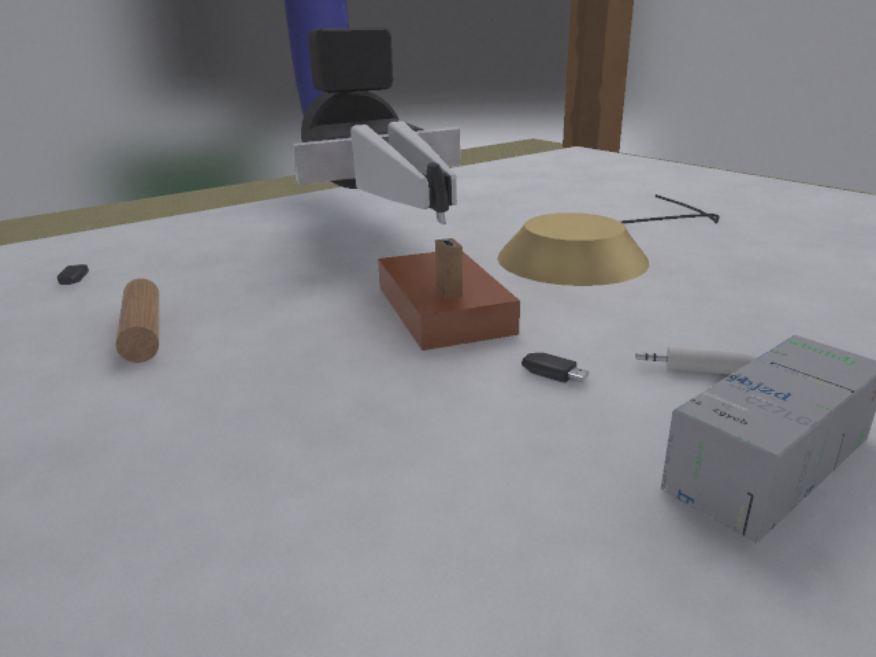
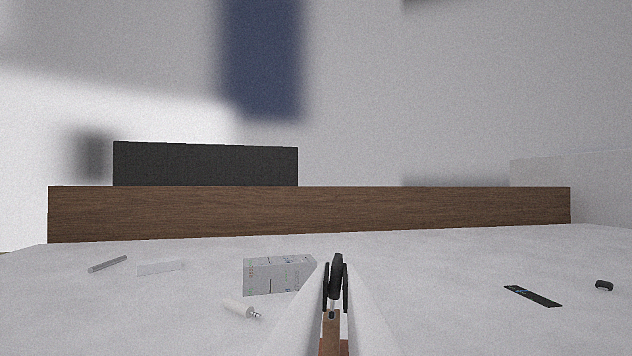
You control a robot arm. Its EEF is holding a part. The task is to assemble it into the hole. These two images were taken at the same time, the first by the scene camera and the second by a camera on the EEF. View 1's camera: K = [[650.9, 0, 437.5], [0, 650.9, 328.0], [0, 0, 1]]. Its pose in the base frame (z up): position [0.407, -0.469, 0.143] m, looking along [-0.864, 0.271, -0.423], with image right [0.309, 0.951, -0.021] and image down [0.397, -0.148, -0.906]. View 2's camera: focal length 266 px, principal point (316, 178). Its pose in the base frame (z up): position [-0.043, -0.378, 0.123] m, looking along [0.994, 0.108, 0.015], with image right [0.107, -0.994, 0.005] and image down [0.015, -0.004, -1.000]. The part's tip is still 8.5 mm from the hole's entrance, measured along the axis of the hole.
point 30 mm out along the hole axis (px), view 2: (331, 263)
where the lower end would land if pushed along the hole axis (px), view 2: (331, 322)
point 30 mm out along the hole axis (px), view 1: (447, 182)
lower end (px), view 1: (441, 222)
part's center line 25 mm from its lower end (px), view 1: (434, 172)
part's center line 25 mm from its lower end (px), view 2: (337, 262)

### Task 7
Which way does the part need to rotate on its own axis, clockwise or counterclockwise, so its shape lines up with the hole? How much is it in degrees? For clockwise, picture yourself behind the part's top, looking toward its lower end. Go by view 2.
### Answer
Can't tell exactly from this view: probably between 26° clockwise and 6° counterclockwise. I'd look again from closer, or from another side.
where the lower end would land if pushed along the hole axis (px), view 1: (442, 238)
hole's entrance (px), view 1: (448, 243)

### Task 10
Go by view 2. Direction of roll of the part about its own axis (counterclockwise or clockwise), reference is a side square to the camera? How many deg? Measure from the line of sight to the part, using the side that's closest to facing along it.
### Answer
Hard to tell from this view: somewhere between 7° clockwise and 24° counterclockwise. A closer look or another angle would help.

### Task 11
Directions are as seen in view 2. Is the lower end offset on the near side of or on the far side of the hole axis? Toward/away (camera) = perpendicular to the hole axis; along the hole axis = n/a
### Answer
near side

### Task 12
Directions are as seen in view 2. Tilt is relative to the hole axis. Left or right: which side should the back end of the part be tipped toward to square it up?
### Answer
Left
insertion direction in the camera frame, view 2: [-0.01, 1.00, -0.01]
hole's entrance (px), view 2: (331, 315)
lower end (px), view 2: (332, 307)
